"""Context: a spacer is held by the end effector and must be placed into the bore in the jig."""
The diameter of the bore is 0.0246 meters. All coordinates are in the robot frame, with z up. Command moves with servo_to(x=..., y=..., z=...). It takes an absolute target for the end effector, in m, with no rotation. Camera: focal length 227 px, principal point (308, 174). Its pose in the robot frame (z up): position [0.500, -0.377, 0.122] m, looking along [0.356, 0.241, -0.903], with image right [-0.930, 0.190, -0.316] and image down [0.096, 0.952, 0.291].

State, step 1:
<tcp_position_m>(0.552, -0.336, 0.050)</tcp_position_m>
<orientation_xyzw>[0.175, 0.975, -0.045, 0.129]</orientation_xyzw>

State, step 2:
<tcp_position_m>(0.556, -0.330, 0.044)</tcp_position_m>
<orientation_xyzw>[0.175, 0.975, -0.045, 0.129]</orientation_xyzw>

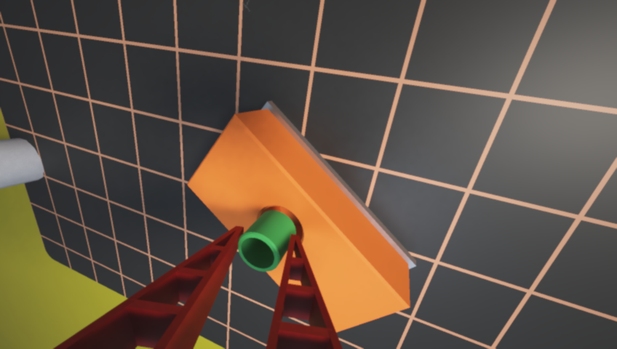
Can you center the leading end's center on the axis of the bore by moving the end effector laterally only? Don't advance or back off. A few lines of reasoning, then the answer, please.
Now at (0.556, -0.330, 0.044)
Move by (0.001, 0.002, 0.000)
x: 0.556 + 0.001 = 0.557
y: -0.330 + 0.002 = -0.328
z: 0.044 + 0.000 = 0.044
So: servo_to(x=0.557, y=-0.328, z=0.044)
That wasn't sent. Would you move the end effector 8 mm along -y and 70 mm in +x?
servo_to(x=0.626, y=-0.338, z=0.044)
